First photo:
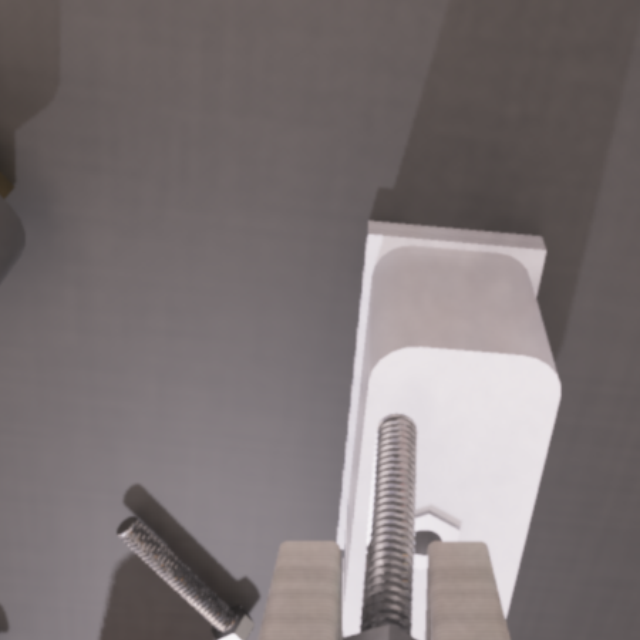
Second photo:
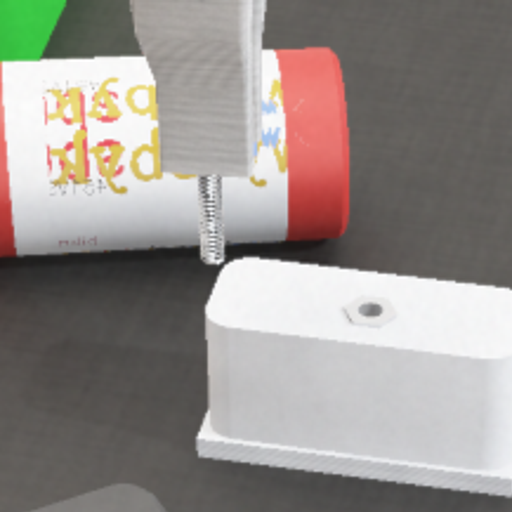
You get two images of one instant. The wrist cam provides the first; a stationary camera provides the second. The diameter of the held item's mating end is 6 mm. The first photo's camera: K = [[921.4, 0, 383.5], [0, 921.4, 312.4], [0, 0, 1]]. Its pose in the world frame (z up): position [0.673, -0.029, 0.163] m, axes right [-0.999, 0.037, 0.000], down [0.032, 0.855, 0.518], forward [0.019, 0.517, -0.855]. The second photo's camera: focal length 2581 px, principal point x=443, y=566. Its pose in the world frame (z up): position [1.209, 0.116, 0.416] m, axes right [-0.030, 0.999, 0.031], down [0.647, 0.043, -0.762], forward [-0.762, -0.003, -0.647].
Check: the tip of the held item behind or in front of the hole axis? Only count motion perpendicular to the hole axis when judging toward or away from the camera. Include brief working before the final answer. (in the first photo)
The first photo: leading end at x=397, y=428, hole at x=424, y=542
The second photo: leading end at x=212, y=258, hole at x=370, y=309
Let g be the gap along the axis, d the offset away from the first photo's camera, and s the offset to the right in the first photo
s ≈ -3.6 mm
In the first photo it looks -16.1 mm out along the axis: 0.71 g + 0.7 d + 0.01 s = -16.1
In the second photo it looks -39.3 mm across the axis (right is positive): 1.0 d + 0.03 s = -39.3
Solving: g = 16.0 mm, d = -39.2 mm
So: in front
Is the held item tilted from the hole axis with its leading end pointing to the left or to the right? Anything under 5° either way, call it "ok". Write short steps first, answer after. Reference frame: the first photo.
Leading end at x=397, y=428
30 mm back along its center line: x=388, y=589
If it were straight, that would be at x=400, y=590
The difference has a component of 12.2 px to the left
At about 8.63 px/mm, that's 12.2 / 8.63 = 1.4 mm
Its rear end leans asin(1.4 / 30) = 3° that way, so its leading end points to the right
So: ok
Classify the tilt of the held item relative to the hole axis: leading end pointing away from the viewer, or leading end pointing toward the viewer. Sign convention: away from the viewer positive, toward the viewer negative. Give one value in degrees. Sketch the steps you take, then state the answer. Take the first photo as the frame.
Leading end at x=397, y=428
30 mm back along its center line: x=388, y=589
If it were straight, that would be at x=400, y=590
The difference has a component of 0.6 px toward the viewer
At about 6.04 px/mm, that's 0.6 / 6.04 = 0.1 mm
Its rear end leans asin(0.1 / 30) = 0° that way
So: 0
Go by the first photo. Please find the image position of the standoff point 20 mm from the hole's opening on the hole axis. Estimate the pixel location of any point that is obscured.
x=429, y=633
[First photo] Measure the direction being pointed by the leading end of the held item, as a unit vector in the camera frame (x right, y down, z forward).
[0.05, -0.52, 0.86]
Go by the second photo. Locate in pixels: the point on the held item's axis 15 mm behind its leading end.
x=210, y=208
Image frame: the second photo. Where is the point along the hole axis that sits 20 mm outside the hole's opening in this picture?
x=371, y=243
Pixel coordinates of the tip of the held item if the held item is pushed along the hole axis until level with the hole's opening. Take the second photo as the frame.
x=214, y=312
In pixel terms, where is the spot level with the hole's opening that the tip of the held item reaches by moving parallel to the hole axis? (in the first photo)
x=396, y=364
